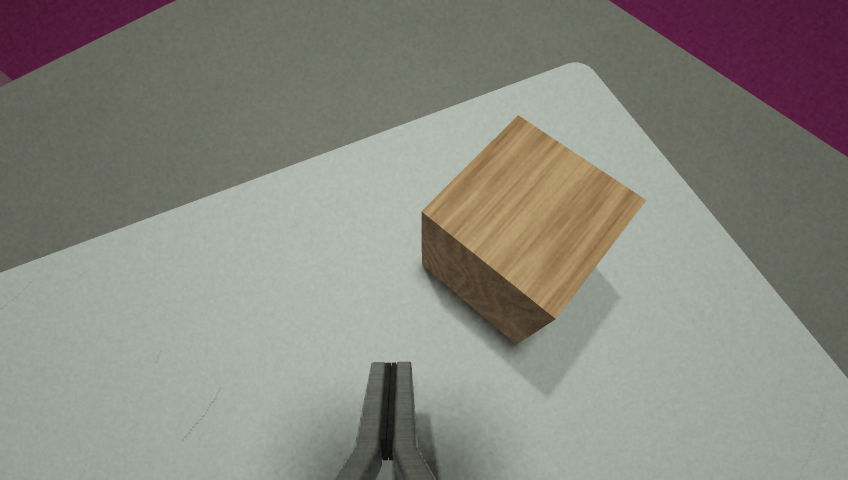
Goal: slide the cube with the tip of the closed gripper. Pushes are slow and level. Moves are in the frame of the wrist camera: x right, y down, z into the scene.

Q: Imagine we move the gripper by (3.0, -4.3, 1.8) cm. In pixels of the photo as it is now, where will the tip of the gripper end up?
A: (475, 244)

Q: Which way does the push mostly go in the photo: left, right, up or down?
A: up

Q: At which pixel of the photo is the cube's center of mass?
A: (517, 237)

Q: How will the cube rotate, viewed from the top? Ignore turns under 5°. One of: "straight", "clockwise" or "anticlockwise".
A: clockwise

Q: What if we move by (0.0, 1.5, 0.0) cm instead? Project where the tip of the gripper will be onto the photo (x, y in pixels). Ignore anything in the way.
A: (391, 417)

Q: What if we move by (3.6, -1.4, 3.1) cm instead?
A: (486, 314)
